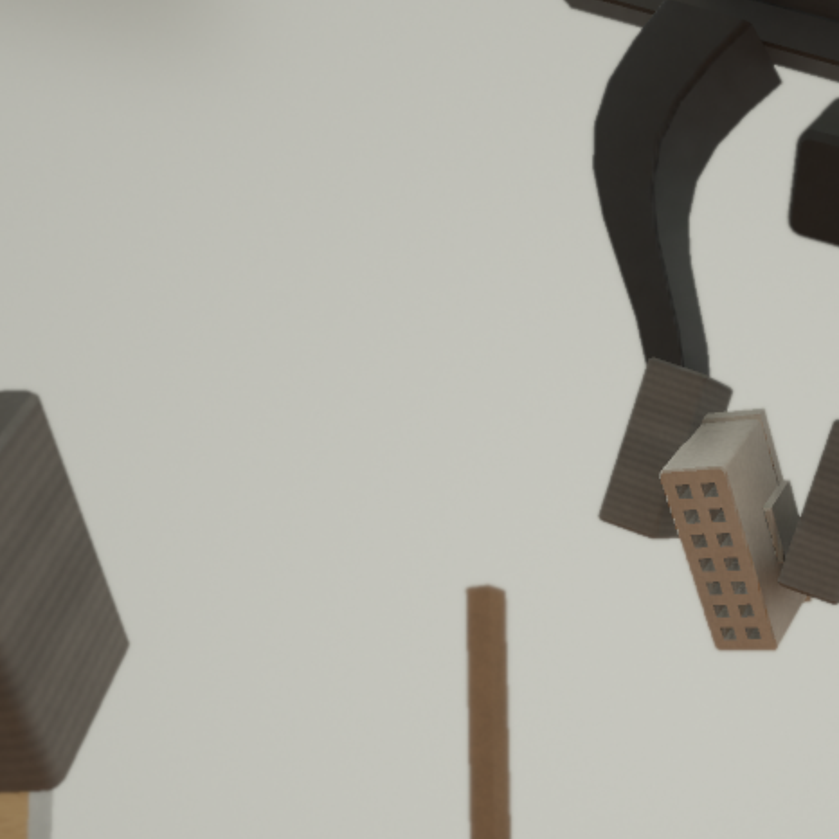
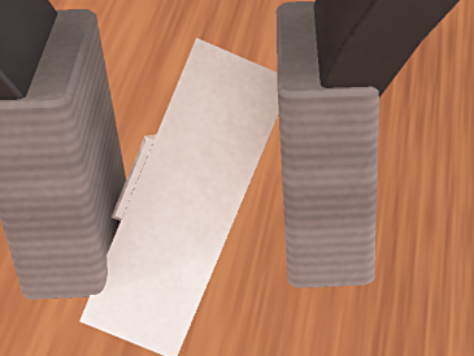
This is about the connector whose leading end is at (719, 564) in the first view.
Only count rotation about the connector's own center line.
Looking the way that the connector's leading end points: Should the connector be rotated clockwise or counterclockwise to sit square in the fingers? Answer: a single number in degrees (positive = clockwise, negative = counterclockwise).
-25
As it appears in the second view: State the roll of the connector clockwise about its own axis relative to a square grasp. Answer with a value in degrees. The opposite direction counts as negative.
+25
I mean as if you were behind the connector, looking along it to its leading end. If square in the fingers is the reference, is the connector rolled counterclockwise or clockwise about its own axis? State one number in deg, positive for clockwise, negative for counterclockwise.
+25
